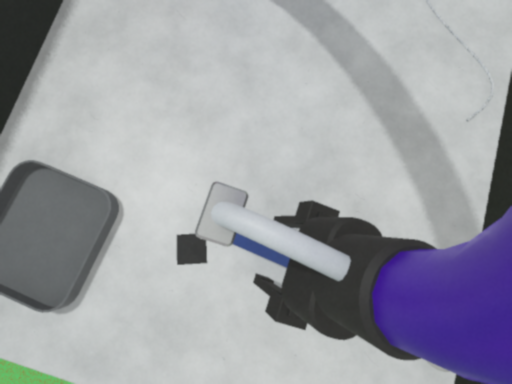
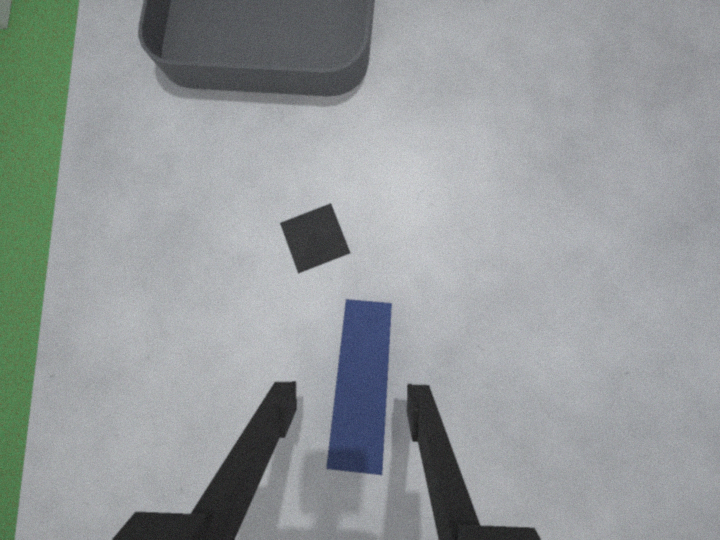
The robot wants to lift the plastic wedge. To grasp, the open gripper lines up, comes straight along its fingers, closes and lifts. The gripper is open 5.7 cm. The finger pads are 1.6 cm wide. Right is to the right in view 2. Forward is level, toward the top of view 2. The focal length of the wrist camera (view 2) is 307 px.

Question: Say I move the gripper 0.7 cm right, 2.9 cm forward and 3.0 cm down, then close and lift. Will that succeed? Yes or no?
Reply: Yes

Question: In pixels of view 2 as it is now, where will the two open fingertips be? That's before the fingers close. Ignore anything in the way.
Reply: [320, 333] and [411, 334]

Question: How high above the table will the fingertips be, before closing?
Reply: 0.9 cm
